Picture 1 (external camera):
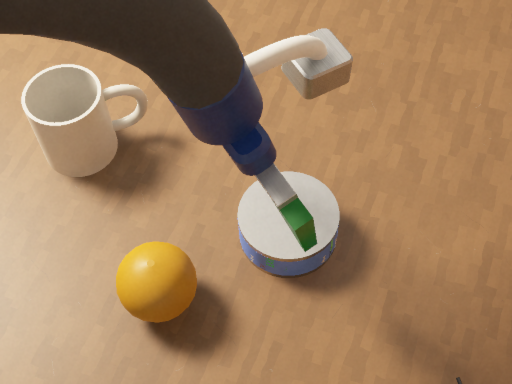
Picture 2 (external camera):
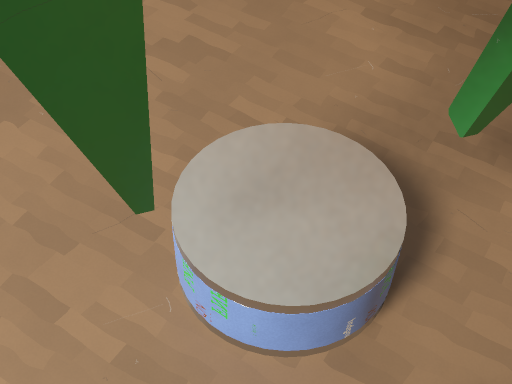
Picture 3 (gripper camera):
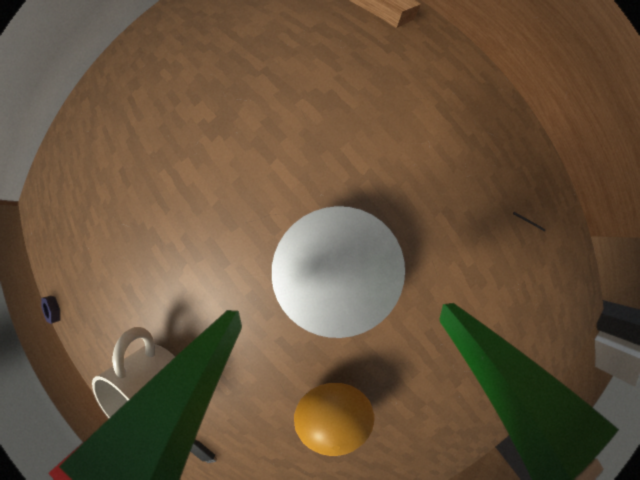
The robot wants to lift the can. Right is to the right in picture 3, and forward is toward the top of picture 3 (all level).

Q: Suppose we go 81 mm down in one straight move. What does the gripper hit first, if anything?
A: The table
